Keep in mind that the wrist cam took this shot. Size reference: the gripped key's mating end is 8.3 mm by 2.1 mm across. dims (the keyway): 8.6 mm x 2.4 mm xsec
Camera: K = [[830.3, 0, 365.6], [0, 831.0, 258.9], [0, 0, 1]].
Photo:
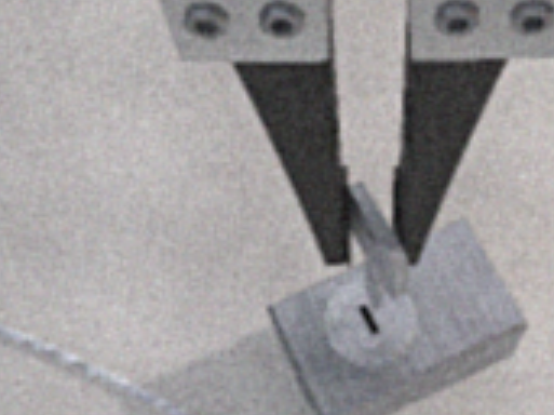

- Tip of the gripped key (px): x=376, y=305
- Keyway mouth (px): x=368, y=319
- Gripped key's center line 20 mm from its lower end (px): x=376, y=275
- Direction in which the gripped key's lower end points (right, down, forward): [0.01, 0.39, 0.92]
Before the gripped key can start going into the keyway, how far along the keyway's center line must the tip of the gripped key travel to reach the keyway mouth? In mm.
Unclear at this size: about 0 to 18 mm. A closer look would help.
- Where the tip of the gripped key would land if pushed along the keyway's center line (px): x=376, y=313
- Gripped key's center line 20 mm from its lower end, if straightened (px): x=376, y=275
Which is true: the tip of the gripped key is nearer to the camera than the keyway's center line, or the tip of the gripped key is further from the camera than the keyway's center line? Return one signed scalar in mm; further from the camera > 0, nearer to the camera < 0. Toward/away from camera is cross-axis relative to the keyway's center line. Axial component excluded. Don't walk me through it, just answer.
1.8
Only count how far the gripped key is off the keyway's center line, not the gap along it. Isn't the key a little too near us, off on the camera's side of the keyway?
No
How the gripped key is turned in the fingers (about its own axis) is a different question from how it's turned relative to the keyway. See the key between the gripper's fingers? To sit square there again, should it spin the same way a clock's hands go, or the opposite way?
It should spin the same way as a clock's hands, by 27°.
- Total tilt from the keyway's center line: 0°
